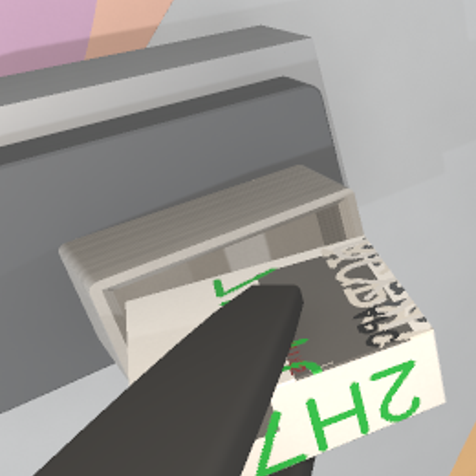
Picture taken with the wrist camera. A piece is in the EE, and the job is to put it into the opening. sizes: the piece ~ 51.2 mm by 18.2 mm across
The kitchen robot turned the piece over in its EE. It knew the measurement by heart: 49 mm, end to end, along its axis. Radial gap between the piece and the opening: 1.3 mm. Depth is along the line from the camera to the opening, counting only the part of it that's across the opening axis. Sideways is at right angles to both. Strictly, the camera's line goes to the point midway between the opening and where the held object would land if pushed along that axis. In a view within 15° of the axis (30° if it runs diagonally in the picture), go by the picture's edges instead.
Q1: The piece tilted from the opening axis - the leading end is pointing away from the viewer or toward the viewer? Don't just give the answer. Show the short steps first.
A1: Leading end at (263, 298)
30 mm back along its center line: (287, 364)
If it were straight, that would be at (323, 348)
The difference has a component of 12.3 px toward the viewer
At about 3.95 px/mm, that's 12.3 / 3.95 = 3.1 mm
Its back end leans asin(3.1 / 30) = 6° that way, so its leading end points away from the viewer
Answer: away
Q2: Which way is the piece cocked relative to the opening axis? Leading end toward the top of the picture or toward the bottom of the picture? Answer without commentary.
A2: up
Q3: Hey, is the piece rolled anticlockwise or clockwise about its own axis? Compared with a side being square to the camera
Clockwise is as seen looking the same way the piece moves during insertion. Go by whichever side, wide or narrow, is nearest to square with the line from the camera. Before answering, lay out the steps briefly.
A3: Across its leading end, its midline runs from (139, 335) to (370, 266)
Square to the camera, that would run from (141, 341) to (369, 261)
So it's rolled about 3° clockwise
Answer: clockwise
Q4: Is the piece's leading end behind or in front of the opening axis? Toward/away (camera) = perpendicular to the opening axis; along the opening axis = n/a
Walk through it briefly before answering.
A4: Leading end at (263, 298), opening at (251, 282)
Gap along the axis ≈ 10.6 mm
Pushed straight in, it lands at (245, 283)
Its miss has a component of 3.7 px toward the viewer
Scale that way ≈ 3.66 px/mm
Offset = 3.7 / 3.66 = 1.0 mm
Answer: in front
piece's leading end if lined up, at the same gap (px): (269, 297)
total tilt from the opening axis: 14 deg
